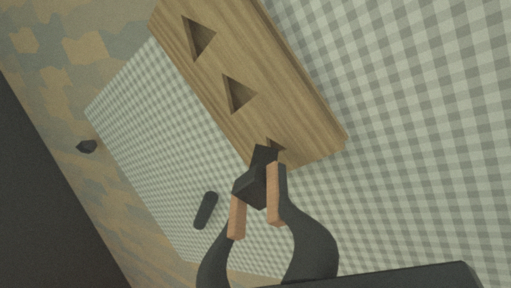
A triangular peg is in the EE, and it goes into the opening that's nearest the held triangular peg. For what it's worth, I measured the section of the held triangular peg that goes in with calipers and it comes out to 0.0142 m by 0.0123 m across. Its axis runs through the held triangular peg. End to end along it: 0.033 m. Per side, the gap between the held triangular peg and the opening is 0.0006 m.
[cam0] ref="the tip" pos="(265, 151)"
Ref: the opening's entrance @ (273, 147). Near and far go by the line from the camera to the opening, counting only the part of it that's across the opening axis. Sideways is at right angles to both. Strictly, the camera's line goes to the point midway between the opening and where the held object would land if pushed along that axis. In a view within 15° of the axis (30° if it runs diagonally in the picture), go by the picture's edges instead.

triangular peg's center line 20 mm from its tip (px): (260, 176)
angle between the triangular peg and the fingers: 12°
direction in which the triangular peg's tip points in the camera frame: [0.17, -0.65, 0.74]
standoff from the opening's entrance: 9.4 mm
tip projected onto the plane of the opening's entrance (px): (272, 144)
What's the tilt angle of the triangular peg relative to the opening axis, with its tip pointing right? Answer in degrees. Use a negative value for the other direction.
-22
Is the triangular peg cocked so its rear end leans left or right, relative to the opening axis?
right
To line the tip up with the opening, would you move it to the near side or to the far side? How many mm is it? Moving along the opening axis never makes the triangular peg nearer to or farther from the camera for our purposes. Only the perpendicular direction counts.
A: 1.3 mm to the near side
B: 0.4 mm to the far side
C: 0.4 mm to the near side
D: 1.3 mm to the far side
D
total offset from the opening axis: 2.6 mm
